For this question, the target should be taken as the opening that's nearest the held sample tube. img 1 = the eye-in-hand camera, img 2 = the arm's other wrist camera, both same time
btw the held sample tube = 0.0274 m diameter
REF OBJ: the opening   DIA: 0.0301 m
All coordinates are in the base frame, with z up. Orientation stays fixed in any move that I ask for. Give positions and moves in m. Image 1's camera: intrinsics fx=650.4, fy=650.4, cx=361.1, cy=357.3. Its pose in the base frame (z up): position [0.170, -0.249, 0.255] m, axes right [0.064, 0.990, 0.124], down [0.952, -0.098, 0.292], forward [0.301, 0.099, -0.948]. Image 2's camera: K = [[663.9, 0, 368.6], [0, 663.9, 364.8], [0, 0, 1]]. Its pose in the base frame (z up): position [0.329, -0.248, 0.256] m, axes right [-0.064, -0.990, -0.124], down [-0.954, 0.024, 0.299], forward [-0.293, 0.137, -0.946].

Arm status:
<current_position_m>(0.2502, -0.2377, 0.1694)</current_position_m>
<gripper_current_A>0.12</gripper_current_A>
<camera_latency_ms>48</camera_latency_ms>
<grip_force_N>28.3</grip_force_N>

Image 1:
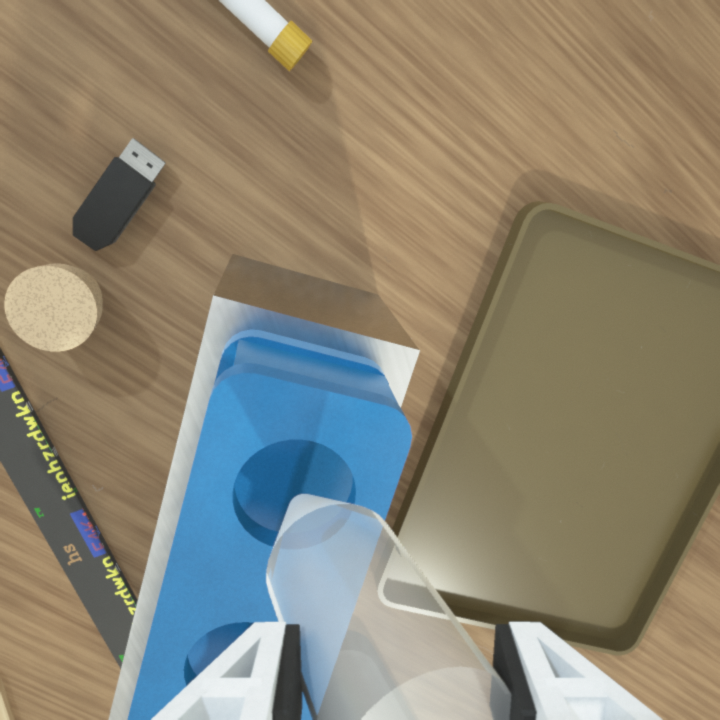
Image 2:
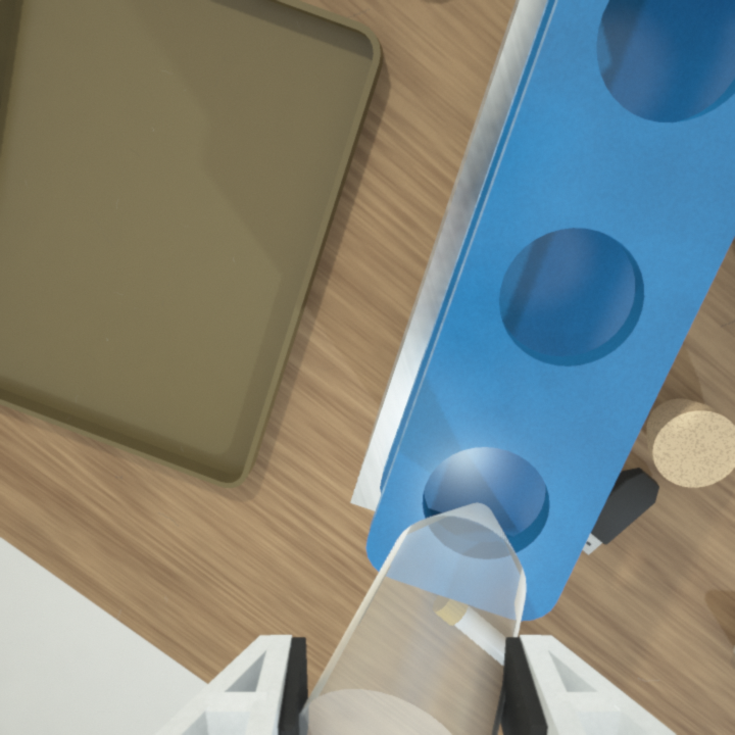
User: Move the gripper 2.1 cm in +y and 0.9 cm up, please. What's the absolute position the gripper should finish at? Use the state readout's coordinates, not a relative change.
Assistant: (0.2502, -0.2167, 0.1784)

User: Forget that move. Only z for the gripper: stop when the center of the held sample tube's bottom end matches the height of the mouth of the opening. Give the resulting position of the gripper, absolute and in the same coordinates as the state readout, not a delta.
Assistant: (0.2502, -0.2377, 0.1639)
